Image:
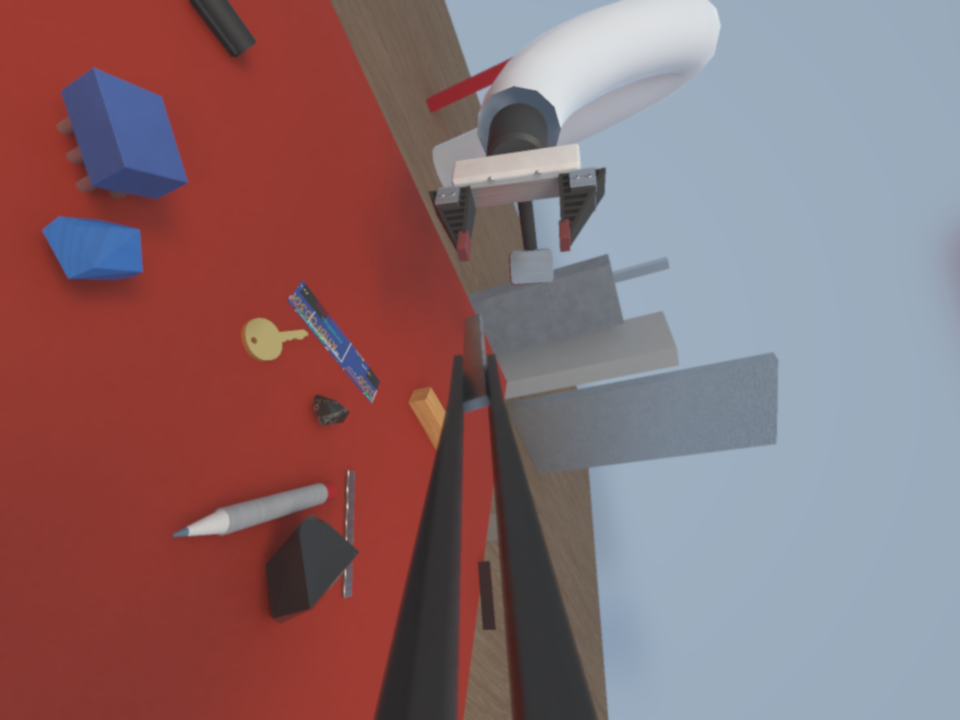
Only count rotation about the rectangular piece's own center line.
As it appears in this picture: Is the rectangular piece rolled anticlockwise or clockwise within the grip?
anticlockwise
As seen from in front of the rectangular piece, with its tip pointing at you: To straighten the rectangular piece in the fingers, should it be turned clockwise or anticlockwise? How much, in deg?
anticlockwise, 18 deg
